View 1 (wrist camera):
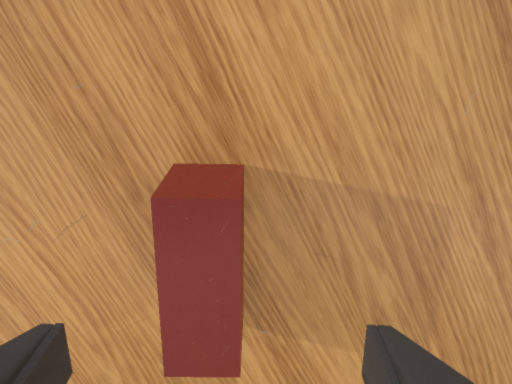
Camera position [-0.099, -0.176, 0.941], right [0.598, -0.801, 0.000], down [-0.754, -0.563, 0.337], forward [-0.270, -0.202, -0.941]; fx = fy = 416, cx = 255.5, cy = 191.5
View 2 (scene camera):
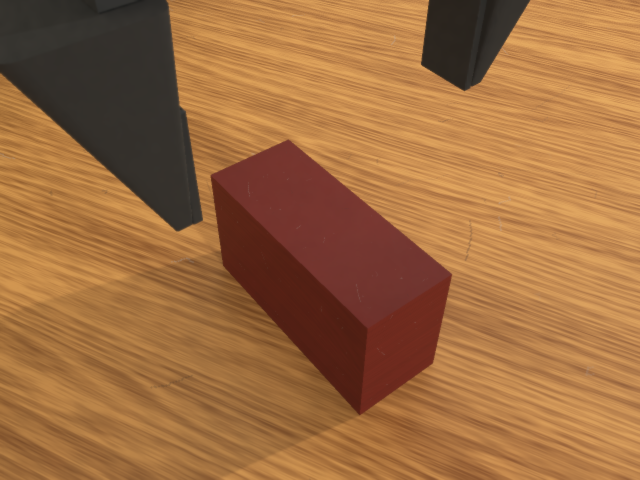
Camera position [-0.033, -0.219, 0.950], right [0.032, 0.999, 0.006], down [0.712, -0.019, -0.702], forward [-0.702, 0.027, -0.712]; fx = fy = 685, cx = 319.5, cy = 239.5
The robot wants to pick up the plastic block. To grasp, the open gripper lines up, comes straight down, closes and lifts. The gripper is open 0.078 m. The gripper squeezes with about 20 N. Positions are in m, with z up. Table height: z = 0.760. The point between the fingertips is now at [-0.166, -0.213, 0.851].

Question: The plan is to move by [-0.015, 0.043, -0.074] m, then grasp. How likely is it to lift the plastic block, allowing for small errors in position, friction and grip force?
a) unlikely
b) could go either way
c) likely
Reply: a

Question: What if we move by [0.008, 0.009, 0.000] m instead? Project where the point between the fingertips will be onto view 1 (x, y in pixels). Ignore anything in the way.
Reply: [206, 309]

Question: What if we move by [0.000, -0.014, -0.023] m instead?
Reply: [257, 319]
